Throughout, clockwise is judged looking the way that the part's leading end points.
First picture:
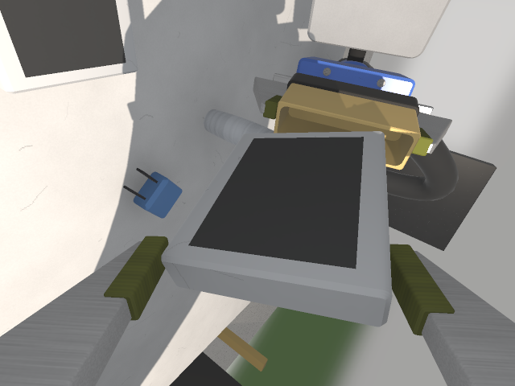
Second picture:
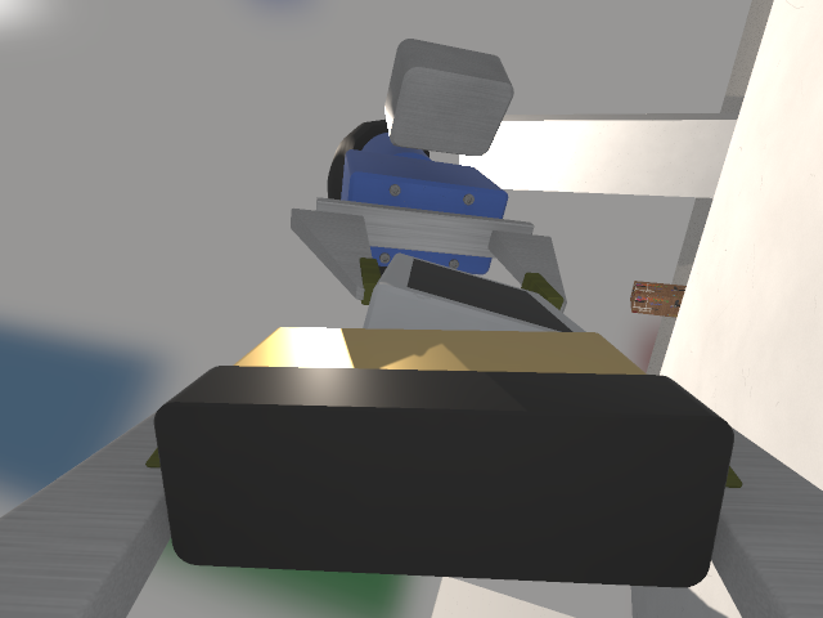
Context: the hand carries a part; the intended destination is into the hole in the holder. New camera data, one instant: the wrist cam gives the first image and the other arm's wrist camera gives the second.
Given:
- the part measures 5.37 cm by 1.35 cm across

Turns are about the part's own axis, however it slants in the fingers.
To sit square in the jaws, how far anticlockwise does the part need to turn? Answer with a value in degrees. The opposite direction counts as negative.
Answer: -9
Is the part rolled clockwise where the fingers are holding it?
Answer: No
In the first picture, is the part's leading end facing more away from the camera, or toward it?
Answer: Away
